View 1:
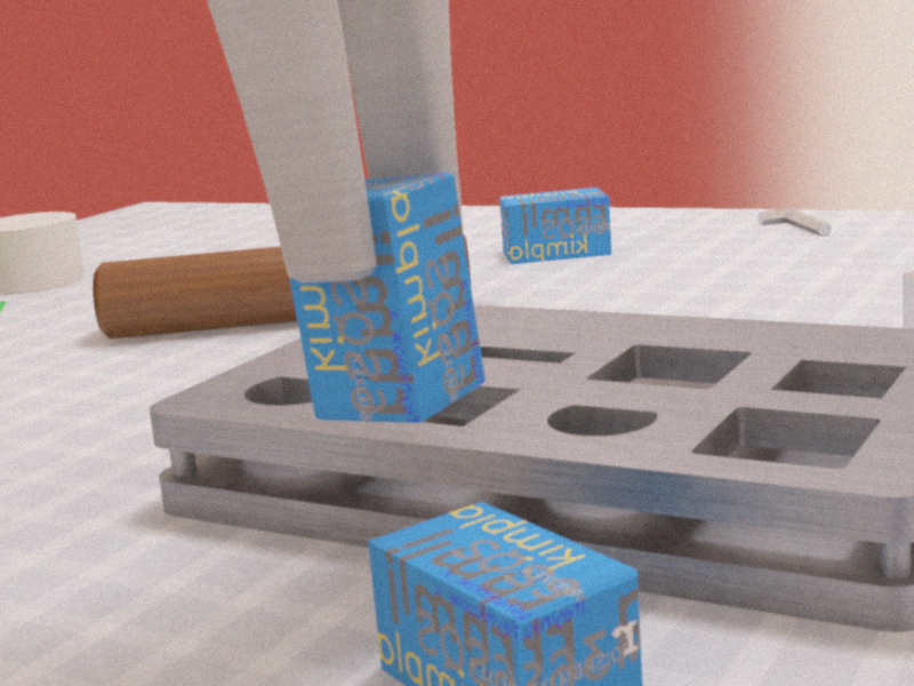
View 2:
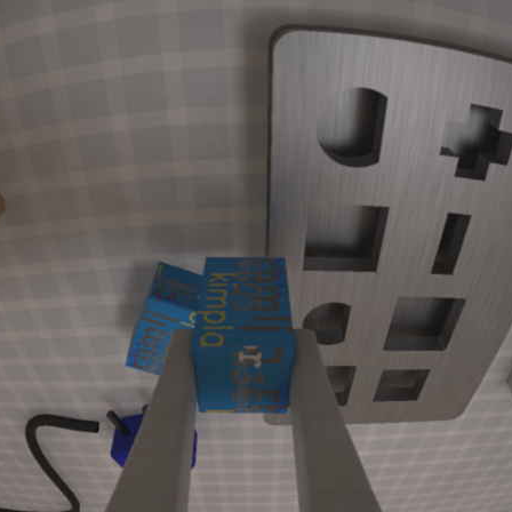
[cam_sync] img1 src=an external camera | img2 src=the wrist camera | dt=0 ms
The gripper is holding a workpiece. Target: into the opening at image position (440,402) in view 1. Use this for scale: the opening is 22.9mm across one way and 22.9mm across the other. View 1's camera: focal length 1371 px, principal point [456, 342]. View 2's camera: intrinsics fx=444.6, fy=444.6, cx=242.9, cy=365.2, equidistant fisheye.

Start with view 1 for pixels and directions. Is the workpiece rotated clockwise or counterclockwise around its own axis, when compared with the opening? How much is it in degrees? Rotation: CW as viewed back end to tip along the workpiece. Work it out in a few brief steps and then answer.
Across its tip, its midline runs from [354, 401] to [452, 403]
Matched to the opening, that would run from [353, 401] to [452, 403]
So it's rolled about 1° clockwise
Final answer: 1 deg clockwise
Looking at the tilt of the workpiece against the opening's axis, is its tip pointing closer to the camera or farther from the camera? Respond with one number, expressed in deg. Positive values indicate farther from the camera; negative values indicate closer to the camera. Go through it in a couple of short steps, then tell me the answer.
Tip at [402, 402]
30 mm back along its center line: [372, 227]
If it were straight, that would be at [385, 226]
The difference has a component of 0.8 px farther from the camera
At about 1.08 px/mm, that's 0.8 / 1.08 = 0.7 mm
Its back end leans asin(0.7 / 30) = 1° that way, so its tip points closer to the camera
Final answer: -1
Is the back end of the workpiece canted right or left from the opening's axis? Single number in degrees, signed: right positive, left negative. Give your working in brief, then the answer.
Tip at [402, 402]
30 mm back along its center line: [372, 227]
If it were straight, that would be at [385, 226]
The difference has a component of 13.0 px left
At about 6.14 px/mm, that's 13.0 / 6.14 = 2.1 mm
Its back end leans asin(2.1 / 30) = 4° that way, so its tip points right
Final answer: -4
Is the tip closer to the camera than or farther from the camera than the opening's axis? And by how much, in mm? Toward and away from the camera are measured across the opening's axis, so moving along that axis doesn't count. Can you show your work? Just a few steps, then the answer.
View 1: tip at [402, 402], opening at [440, 402]
View 2: tip at [245, 288], opening at [344, 239]
Let g be the gap along the axis, d the offset away from view 1's camera, and s the offset to the right in view 1
s ≈ -6.8 mm
In view 1 it looks 0.6 mm out along the axis: 0.95 g + 0.3 d = 0.6
In view 2 it looks -30.4 mm across the axis (right is positive): 0.99 d + 0.17 s = -30.4
Solving: g = 10.0 mm, d = -29.5 mm
Final answer: 29.5 mm closer
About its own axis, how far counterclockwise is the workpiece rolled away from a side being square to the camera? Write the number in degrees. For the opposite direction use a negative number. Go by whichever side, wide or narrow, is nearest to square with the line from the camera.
-35
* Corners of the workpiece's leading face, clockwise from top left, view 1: [320, 420], [385, 383], [481, 384], [420, 423]
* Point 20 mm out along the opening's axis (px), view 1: [431, 300]
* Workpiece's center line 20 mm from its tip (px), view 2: [244, 334]
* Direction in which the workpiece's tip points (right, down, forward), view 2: [0.02, -0.70, 0.72]
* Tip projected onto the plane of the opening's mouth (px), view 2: [245, 267]
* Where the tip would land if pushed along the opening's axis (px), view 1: [407, 458]
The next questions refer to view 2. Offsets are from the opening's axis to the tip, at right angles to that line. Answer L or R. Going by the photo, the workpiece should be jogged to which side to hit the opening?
R
